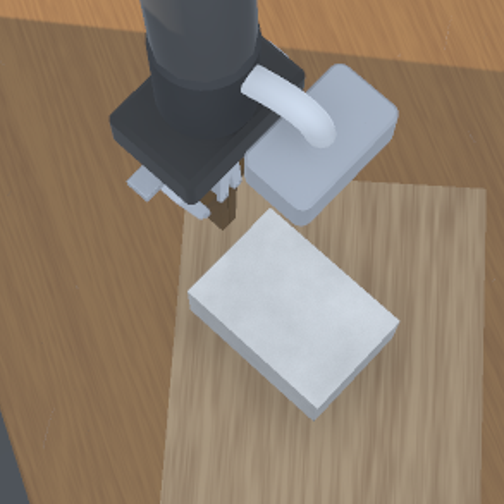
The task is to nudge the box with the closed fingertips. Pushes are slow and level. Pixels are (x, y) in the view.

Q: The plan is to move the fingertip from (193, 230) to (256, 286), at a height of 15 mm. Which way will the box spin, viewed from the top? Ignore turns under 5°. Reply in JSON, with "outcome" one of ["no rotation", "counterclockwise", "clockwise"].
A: {"outcome": "no rotation"}
